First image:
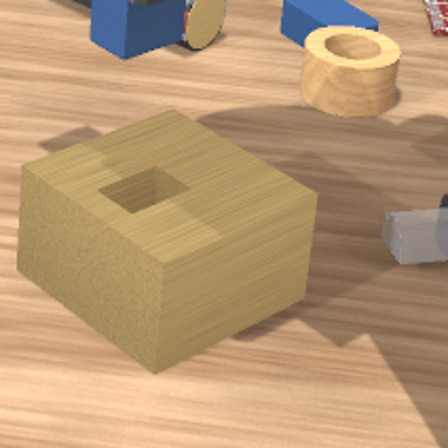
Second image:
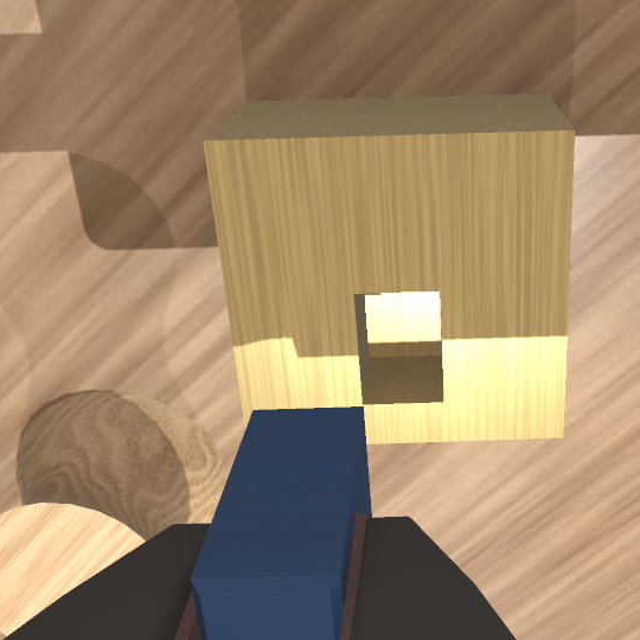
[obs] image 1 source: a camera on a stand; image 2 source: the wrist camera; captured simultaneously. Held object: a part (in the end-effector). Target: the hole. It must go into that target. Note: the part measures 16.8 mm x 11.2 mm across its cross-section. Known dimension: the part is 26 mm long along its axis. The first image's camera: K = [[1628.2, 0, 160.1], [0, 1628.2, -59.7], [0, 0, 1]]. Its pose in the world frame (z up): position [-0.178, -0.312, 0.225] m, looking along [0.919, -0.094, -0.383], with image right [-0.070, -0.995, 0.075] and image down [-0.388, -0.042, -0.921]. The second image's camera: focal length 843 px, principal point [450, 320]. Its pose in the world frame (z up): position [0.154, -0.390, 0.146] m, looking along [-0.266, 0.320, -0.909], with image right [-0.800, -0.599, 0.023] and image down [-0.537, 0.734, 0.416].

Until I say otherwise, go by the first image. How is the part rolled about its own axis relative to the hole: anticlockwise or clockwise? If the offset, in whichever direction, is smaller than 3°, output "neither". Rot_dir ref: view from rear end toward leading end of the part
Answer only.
neither

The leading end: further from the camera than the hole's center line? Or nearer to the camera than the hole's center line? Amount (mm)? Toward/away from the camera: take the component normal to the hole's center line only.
further, 7 mm
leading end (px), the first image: [136, 42]
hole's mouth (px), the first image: [144, 189]
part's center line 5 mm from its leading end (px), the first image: [137, 21]
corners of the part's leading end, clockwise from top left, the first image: [94, 43], [147, 26], [177, 42], [123, 60]
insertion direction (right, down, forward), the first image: [-0.07, 0.92, 0.38]
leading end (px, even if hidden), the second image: [316, 473]
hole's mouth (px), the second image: [400, 349]
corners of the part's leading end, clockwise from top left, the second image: [262, 412], [357, 409], [366, 529], [279, 532]
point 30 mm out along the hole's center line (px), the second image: [391, 473]
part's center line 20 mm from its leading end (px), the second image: [287, 610]
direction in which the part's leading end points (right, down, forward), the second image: [-0.02, -0.42, 0.91]
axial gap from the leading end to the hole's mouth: 32 mm
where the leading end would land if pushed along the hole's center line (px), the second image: [344, 341]
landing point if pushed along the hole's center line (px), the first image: [126, 171]
